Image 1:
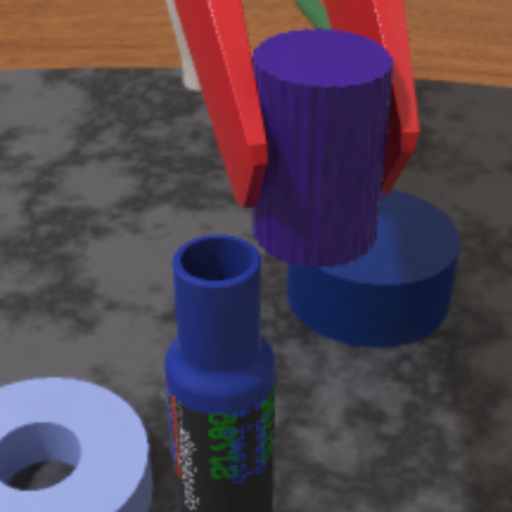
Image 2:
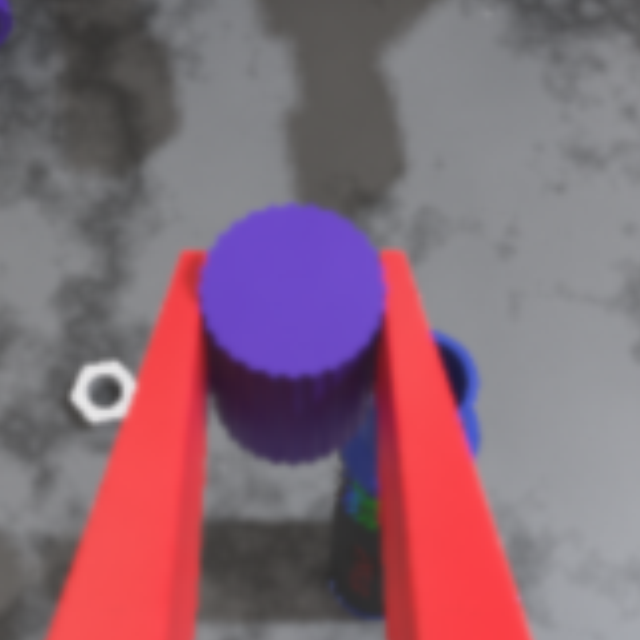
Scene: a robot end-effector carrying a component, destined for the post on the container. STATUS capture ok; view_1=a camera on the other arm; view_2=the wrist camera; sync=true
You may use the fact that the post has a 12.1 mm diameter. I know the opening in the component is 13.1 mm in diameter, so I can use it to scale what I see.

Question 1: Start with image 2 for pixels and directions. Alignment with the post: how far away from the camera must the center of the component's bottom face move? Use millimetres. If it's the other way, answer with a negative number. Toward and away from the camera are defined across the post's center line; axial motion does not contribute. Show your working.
Image 2: lower end at [292, 389], post at [422, 380]
Image 1: lower end at [314, 230], post at [216, 258]
Let g be the gap along the axis, d the offset away from image 2's camera, and s the offset to the right in image 2
s ≈ -13.8 mm
In image 2 it looks -4.0 mm out along the axis: 0.34 g + 0.93 d + 0.11 s = -4.0
In image 1 it looks 3.6 mm out along the axis: 0.8 g - 0.59 d - 0.02 s = 3.6
Solving: g = 1.7 mm, d = -3.3 mm
Answer: 3.3
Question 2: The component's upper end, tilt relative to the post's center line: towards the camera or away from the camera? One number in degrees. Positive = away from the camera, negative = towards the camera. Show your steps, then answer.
Lower end at [292, 389]
20 mm back along its center line: [292, 317]
If it were straight, that would be at [291, 320]
The difference has a component of 3.5 px away from the camera
At about 9.84 px/mm, that's 3.5 / 9.84 = 0.4 mm
Its upper end leans asin(0.4 / 20) = 1° that way, so its lower end points towards the camera
Answer: 1
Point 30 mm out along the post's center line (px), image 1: [210, 58]
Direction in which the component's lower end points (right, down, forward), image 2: [-0.02, 0.35, 0.94]
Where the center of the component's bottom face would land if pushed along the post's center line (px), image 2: [292, 394]
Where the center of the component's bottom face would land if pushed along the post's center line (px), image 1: [314, 240]
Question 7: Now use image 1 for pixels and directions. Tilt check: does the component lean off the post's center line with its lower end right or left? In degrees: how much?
0 deg
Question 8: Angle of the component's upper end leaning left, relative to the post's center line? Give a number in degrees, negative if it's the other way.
0
